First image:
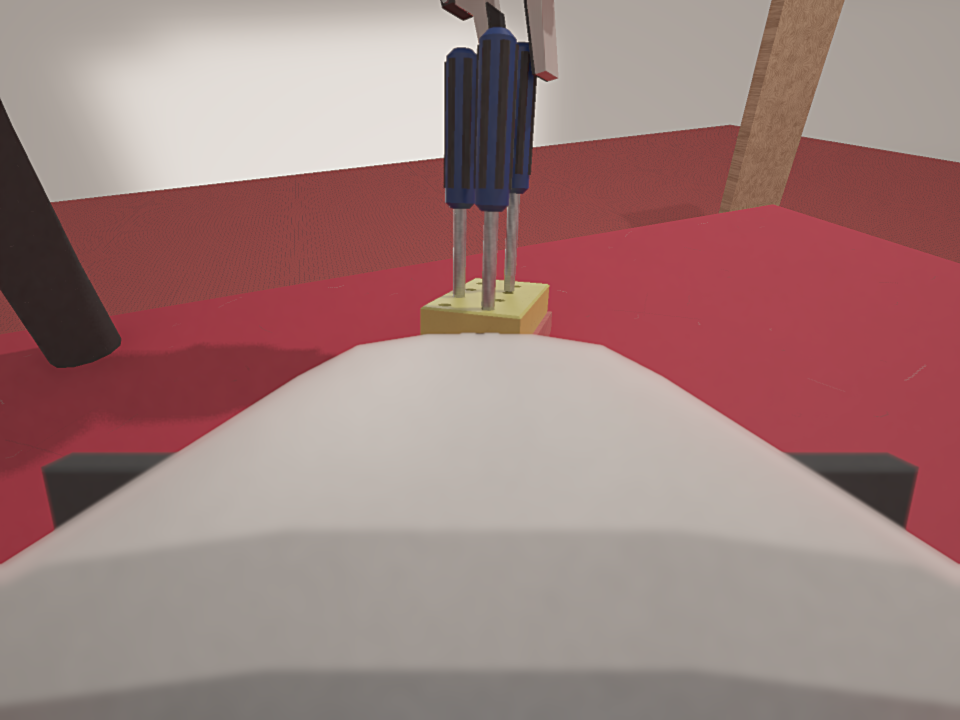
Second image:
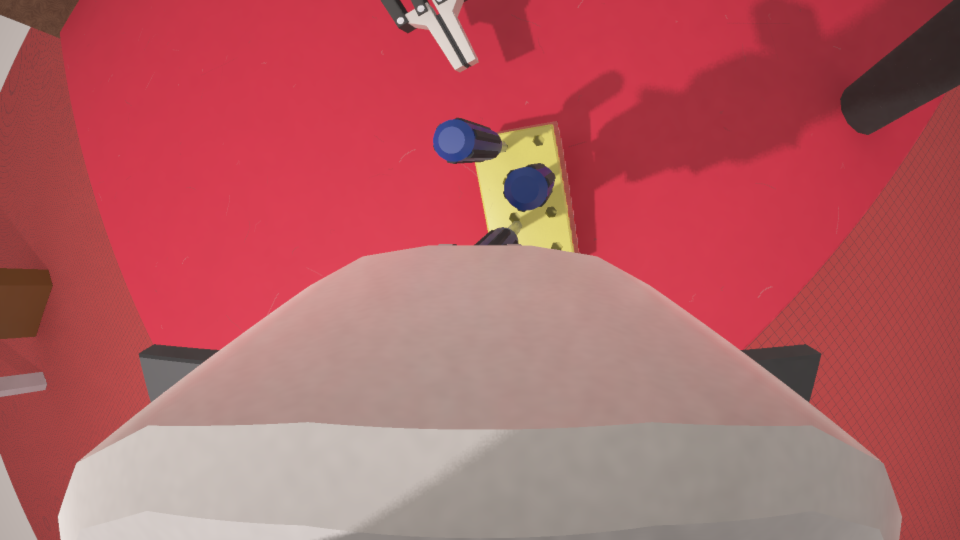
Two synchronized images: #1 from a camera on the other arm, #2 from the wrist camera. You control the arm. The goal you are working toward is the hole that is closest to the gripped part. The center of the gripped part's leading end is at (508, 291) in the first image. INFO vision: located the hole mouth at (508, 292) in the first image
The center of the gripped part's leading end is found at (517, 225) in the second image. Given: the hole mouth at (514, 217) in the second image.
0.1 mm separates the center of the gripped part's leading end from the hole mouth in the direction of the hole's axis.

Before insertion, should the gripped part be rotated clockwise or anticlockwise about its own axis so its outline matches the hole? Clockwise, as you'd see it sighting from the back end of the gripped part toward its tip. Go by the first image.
Anticlockwise
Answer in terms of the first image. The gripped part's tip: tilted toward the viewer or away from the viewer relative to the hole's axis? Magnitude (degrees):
0.0 degrees
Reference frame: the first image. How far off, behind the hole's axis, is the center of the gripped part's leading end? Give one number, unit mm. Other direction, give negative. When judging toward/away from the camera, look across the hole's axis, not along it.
5.2
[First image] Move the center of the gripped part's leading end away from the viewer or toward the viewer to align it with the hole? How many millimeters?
5.2 mm toward
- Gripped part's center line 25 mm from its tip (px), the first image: (511, 248)
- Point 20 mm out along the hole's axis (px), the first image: (509, 258)
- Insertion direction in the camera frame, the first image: [-0.03, 0.94, 0.34]
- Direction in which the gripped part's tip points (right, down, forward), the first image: [-0.03, 0.94, 0.34]
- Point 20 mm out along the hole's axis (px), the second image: (510, 222)
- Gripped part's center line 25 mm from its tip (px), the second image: (511, 232)
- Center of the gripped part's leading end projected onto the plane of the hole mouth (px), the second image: (517, 225)
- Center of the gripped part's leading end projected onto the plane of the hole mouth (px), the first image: (508, 291)
